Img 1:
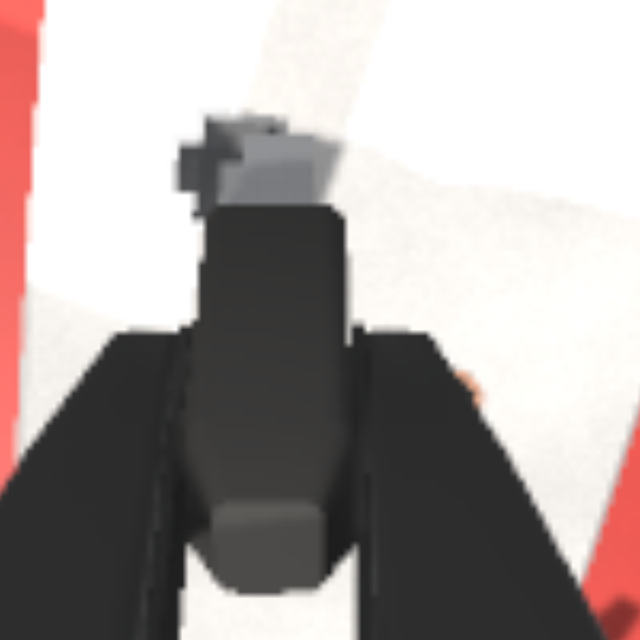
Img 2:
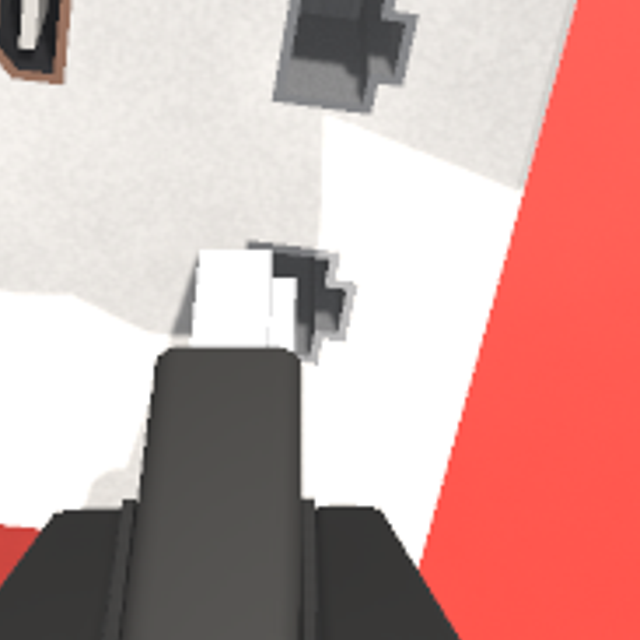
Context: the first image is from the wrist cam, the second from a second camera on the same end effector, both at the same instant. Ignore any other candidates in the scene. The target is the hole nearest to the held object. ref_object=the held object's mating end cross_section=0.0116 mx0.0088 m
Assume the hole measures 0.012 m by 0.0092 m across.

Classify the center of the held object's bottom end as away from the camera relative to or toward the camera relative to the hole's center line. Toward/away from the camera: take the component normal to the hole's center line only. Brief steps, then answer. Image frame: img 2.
Img 2: leading end at [237, 296], hole at [283, 304]
Img 1: leading end at [279, 183], hole at [234, 173]
Let g be the gap along the axis, d the offset away from img 2's camera, and s the offset to the right in img 2
s ≈ -4.4 mm
In img 2 it looks -0.6 mm out along the axis: 0.64 g + 0.77 d + 0.02 s = -0.6
In img 1 it looks 0.6 mm out along the axis: 0.52 g - 0.85 d + 0.05 s = 0.6
Solving: g = 0.2 mm, d = -0.8 mm
So: Toward

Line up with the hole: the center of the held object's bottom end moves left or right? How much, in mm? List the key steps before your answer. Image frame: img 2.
Leading end at [237, 296], hole at [283, 304]
Gap along the axis ≈ 0.2 mm
Pushed straight in, it lands at [237, 295]
Its miss has a component of 46.4 px left
Scale that way ≈ 10.49 px/mm
Offset = 46.4 / 10.49 = 4.4 mm
So: 4.4 mm right

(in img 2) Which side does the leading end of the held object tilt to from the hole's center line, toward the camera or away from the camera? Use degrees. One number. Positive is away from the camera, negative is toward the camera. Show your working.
Leading end at [237, 296]
30 mm back along its center line: [221, 543]
If it were straight, that would be at [221, 543]
The difference has a component of 0.0 px away from the camera
At about 9.01 px/mm, that's 0.0 / 9.01 = 0.0 mm
Its back end leans asin(0.0 / 30) = 0° that way
So: 0

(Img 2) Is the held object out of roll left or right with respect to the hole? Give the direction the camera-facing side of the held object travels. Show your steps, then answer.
Across its leading end, its midline runs from [190, 296] to [283, 296]
Matched to the hole, that would run from [191, 290] to [282, 302]
So it's rolled about 9° left
So: Left
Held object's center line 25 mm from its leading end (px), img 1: [274, 337]
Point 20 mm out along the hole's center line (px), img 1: [224, 292]
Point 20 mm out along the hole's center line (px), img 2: [279, 458]
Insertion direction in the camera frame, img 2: [-0.01, -0.50, 0.87]
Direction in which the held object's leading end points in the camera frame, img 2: [-0.01, -0.50, 0.87]
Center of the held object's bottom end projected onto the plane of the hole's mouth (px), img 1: [279, 182]
